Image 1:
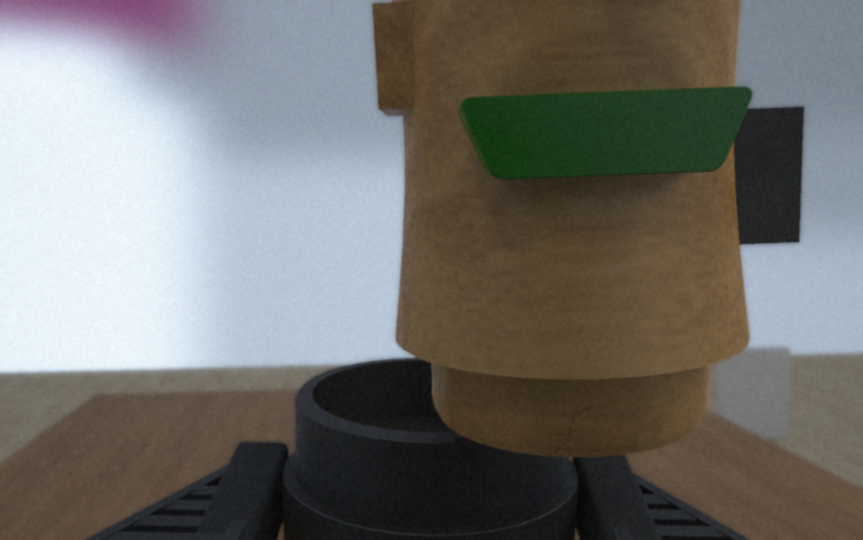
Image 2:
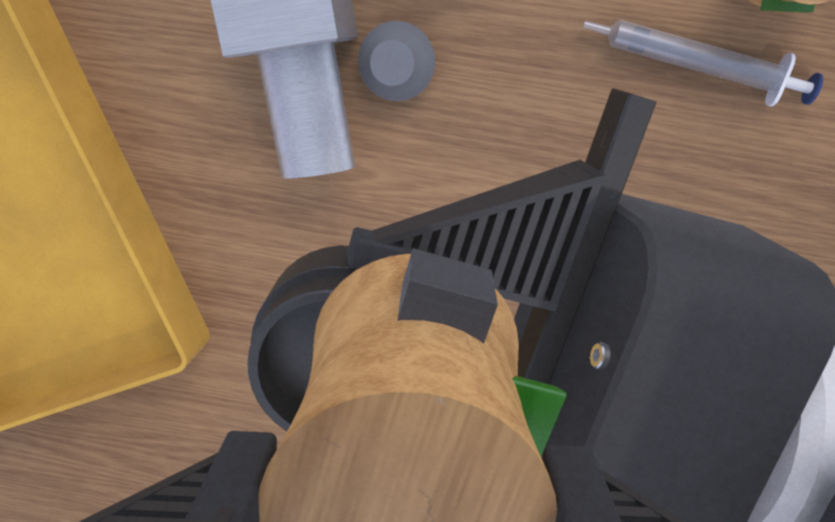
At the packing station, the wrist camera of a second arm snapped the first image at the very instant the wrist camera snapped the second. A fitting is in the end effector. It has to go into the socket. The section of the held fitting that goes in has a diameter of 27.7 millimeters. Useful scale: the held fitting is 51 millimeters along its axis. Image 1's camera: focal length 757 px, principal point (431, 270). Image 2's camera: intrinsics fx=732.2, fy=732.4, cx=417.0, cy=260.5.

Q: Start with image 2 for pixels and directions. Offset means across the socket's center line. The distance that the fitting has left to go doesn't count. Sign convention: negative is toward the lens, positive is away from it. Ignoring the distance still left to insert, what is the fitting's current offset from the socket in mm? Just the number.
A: -12.6

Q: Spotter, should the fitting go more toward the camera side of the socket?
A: No

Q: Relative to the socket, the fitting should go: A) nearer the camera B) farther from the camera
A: B

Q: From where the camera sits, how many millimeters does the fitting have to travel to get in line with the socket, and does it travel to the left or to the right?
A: 13.9 mm, to the left

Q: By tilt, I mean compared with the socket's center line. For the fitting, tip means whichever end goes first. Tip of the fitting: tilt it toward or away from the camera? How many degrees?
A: Away, 3°

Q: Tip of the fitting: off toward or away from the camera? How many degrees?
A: Toward, 3°
